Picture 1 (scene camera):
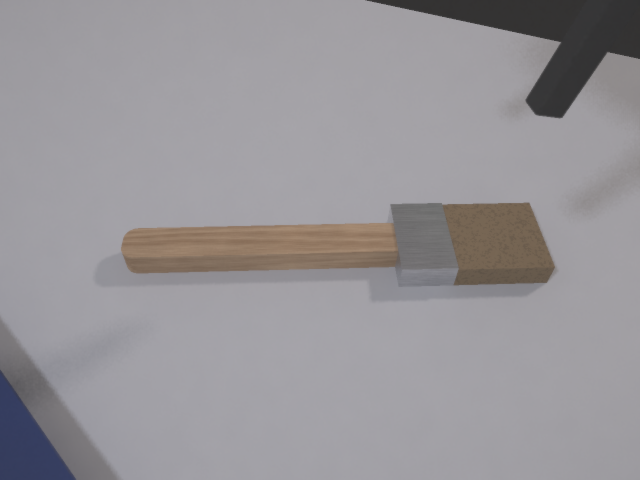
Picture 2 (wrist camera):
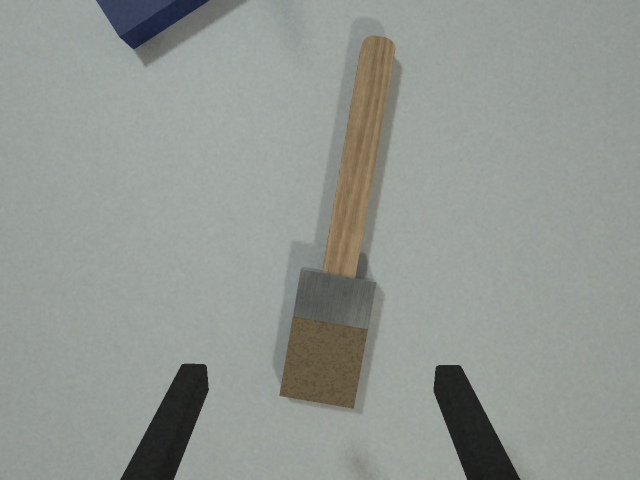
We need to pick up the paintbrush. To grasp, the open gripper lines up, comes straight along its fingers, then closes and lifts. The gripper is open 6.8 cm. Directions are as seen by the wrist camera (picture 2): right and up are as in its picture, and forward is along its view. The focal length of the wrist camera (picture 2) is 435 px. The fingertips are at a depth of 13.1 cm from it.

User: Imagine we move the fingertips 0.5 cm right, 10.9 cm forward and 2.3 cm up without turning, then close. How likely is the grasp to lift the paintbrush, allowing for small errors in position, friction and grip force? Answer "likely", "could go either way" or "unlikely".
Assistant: likely

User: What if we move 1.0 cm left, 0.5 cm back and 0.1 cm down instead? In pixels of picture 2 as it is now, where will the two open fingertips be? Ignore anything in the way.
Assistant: (169, 386) and (403, 387)

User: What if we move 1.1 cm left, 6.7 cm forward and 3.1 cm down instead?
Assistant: (222, 398) and (371, 399)

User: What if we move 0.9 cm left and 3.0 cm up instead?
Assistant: (178, 277) and (404, 278)

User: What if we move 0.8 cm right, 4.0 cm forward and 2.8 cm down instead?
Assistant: (255, 415) and (428, 416)

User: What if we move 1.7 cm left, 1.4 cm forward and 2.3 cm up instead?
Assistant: (167, 293) and (371, 294)

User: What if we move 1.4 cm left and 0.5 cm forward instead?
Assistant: (167, 372) and (384, 373)

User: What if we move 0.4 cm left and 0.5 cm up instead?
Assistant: (194, 360) and (420, 361)
